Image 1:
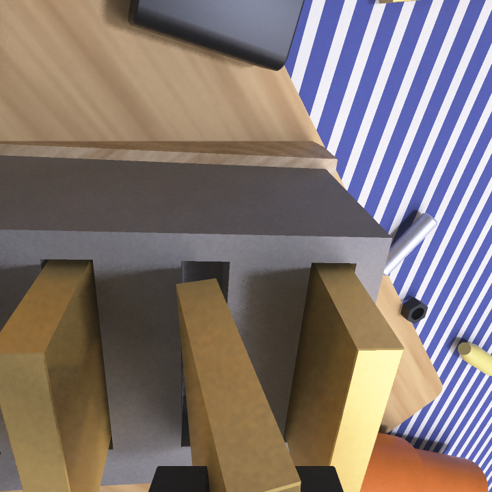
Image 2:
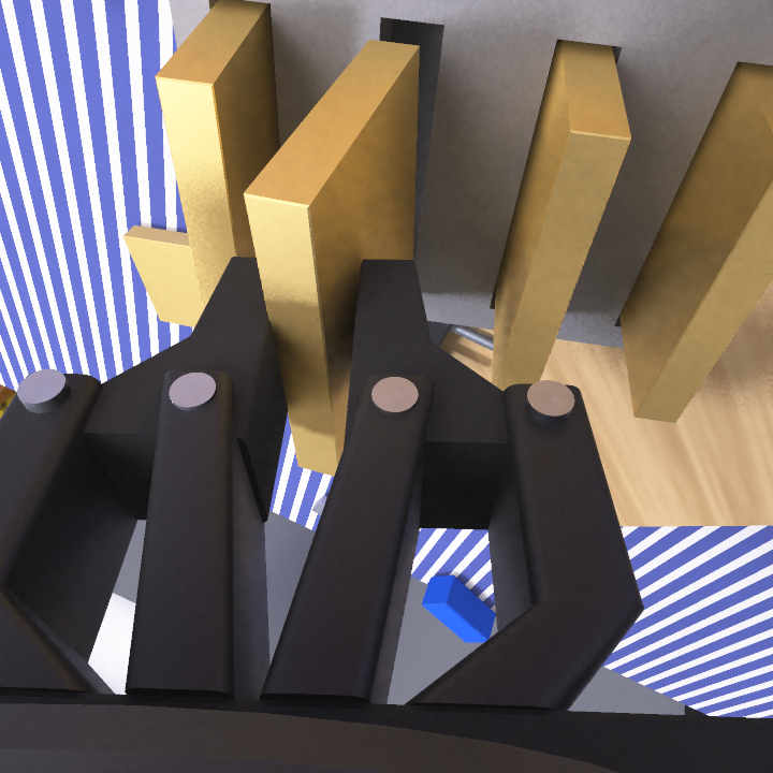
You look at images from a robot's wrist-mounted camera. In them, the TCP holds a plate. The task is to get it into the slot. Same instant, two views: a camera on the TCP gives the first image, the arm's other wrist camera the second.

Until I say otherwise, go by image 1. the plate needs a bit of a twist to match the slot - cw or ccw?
cw
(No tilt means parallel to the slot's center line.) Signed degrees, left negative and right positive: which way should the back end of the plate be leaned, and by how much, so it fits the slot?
-10.0°
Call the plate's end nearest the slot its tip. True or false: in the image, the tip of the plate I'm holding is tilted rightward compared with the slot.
False
